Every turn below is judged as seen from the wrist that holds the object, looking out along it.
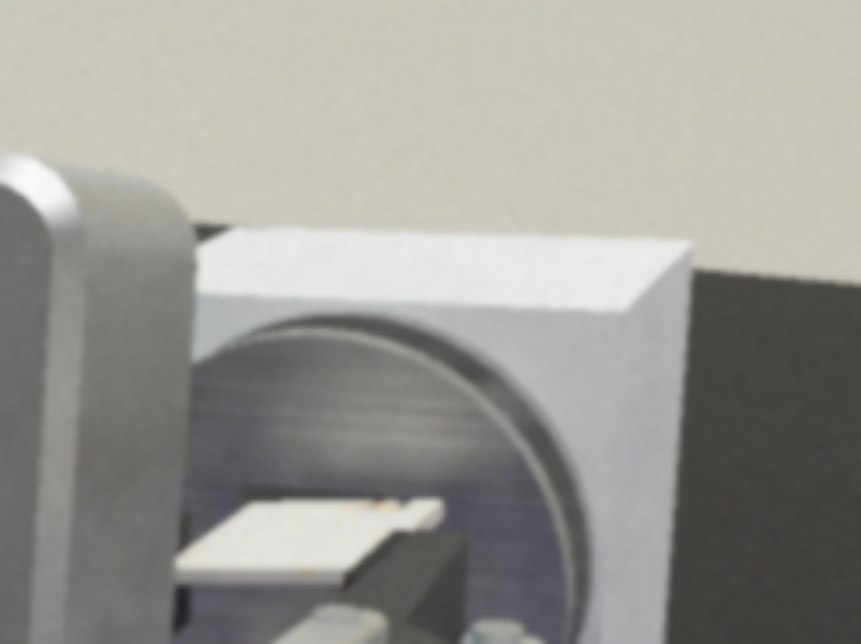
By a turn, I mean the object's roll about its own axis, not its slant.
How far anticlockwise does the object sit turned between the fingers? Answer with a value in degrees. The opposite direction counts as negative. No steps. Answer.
4.9

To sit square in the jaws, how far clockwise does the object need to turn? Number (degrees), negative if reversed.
4.9
